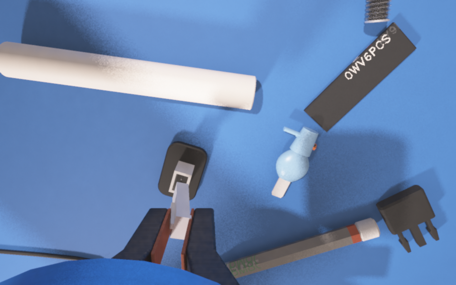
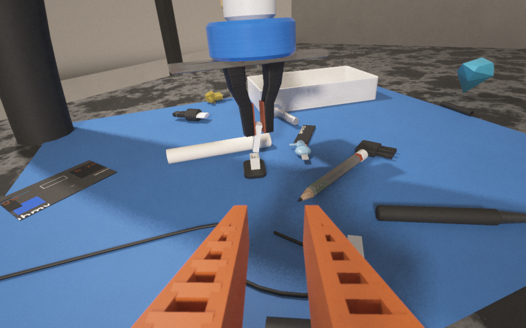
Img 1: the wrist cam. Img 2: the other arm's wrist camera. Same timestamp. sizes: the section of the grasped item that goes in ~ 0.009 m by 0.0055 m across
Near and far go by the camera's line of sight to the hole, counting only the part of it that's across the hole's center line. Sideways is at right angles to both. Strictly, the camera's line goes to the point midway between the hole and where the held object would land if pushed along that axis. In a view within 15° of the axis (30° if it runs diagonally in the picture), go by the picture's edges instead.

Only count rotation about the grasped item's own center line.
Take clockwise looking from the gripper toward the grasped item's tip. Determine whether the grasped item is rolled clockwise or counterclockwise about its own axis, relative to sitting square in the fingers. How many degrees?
17 degrees clockwise

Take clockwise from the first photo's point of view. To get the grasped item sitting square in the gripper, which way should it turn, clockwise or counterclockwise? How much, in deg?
17 degrees counterclockwise

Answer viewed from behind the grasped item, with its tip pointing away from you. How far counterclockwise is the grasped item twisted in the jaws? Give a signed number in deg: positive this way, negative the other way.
-17
